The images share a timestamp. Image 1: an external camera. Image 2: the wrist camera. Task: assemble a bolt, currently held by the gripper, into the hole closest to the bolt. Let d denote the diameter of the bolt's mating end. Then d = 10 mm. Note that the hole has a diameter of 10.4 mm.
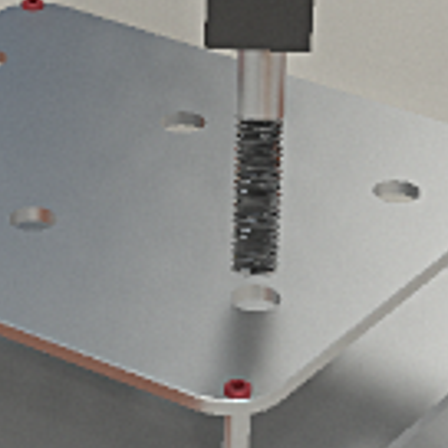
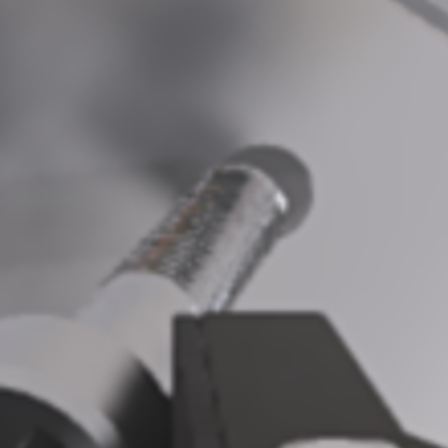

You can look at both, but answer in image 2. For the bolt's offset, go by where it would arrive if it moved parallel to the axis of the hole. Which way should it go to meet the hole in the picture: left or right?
Right

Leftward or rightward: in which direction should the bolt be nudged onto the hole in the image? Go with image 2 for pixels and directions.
Rightward

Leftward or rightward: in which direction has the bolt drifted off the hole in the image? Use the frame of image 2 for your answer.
Leftward

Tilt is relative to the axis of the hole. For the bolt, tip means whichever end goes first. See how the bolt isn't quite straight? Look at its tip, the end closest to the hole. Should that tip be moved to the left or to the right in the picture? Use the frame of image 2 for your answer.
Left

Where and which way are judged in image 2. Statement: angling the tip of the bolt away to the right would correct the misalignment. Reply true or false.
false
